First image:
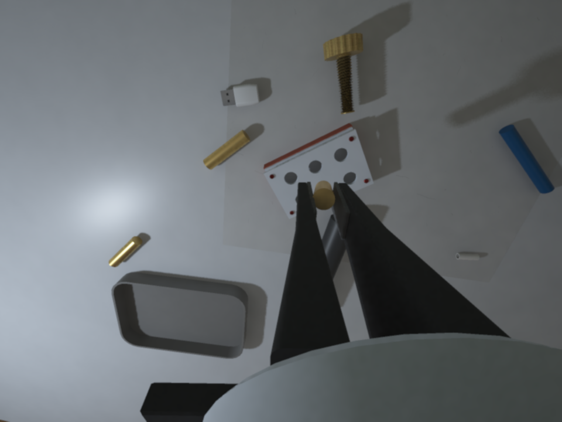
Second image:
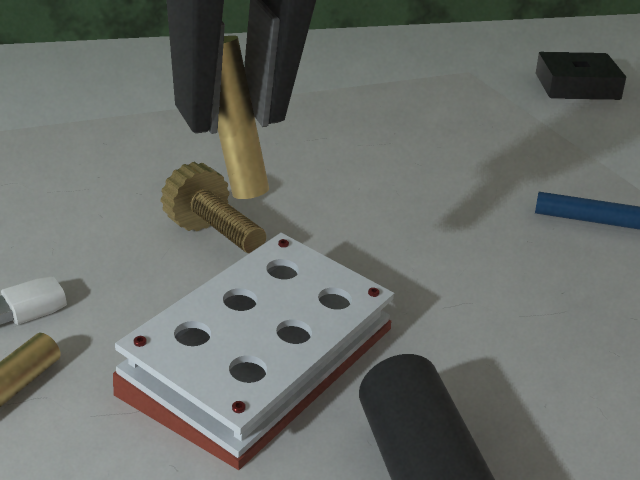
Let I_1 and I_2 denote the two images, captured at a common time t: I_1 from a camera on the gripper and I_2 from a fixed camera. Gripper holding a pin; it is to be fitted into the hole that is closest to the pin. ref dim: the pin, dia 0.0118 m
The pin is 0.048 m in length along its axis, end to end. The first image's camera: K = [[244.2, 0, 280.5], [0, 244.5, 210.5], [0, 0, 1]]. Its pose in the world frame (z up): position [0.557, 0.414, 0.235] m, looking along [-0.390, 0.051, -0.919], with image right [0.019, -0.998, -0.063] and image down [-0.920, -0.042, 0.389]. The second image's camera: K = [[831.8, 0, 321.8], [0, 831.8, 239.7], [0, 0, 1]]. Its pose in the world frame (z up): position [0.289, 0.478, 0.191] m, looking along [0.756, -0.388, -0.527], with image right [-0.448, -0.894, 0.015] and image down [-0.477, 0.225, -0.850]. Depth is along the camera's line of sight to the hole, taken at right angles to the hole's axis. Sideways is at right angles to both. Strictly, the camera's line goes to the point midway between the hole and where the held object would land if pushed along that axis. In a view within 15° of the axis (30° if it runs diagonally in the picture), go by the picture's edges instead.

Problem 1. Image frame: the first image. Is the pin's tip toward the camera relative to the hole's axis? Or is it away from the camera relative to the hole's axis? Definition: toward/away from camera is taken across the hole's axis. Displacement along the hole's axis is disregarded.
Away

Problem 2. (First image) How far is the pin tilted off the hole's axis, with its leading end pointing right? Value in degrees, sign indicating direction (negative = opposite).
2.0

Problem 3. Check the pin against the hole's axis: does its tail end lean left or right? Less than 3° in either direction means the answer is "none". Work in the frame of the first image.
none

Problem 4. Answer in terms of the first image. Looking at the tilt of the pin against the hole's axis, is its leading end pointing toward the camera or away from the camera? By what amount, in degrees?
19.3° away

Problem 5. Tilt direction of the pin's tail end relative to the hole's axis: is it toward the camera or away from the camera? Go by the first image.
Toward

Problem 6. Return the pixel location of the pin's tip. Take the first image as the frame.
[323, 188]

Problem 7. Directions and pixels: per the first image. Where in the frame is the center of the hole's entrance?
[315, 167]

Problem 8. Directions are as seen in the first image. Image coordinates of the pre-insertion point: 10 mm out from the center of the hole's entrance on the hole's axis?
[316, 170]

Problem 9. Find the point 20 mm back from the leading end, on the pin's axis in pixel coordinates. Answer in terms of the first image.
[323, 192]

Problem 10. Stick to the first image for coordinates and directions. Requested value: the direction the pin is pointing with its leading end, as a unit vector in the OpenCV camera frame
[0.16, -0.20, 0.97]

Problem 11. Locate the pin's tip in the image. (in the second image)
[250, 191]

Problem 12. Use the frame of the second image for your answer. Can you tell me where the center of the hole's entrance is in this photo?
[240, 299]

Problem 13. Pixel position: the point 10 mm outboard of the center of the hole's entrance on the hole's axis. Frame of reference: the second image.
[241, 276]

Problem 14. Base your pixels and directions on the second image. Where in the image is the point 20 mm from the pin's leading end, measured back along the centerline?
[237, 131]

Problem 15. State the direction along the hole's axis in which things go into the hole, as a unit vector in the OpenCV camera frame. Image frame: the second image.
[-0.11, 0.80, 0.58]

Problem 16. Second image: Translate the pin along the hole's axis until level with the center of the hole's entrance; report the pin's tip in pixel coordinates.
[242, 300]

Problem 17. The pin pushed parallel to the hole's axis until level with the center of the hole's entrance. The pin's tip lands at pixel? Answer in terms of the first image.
[316, 167]
